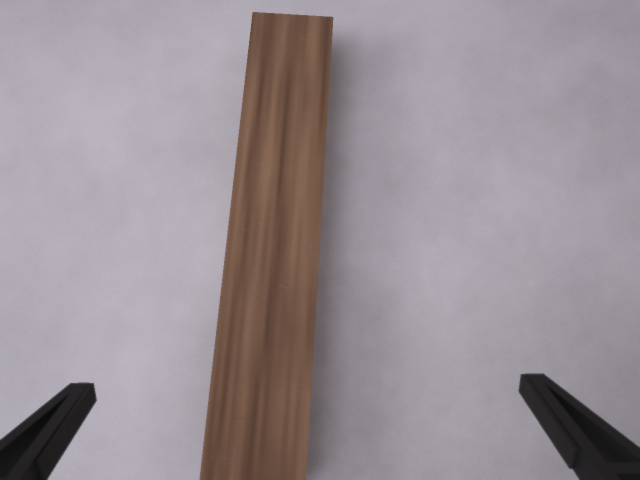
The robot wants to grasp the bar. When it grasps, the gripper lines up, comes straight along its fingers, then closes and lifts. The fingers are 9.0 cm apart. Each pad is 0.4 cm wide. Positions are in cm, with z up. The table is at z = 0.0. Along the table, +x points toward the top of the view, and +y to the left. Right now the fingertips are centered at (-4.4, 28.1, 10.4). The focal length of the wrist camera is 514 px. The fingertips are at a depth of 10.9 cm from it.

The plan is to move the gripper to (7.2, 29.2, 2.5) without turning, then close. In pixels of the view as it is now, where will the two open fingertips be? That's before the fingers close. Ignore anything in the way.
(178, 103) and (391, 102)

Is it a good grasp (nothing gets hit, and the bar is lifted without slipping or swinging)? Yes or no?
No

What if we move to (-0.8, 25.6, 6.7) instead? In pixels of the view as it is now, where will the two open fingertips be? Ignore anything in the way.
(244, 265) and (540, 261)

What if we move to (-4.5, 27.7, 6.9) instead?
(161, 396) and (485, 389)

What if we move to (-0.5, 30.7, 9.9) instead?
(15, 222) and (388, 218)

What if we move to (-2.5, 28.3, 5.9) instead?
(155, 327) and (448, 321)

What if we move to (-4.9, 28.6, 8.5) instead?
(102, 413) and (471, 405)

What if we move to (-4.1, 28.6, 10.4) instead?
(75, 378) and (496, 369)

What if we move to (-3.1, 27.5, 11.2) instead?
(114, 323) and (555, 315)

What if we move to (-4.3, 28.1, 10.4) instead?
(96, 388) and (518, 379)
